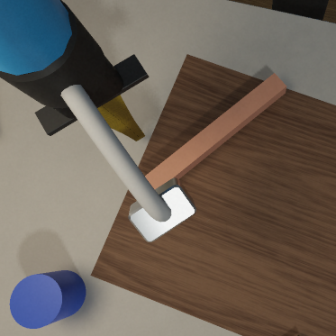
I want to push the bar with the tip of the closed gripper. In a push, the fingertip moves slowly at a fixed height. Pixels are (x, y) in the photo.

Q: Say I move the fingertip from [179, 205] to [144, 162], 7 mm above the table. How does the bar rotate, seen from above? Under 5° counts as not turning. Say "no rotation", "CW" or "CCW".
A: CW

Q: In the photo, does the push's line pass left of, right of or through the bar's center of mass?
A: Left of it

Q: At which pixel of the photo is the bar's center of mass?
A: [217, 133]

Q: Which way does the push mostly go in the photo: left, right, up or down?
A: up
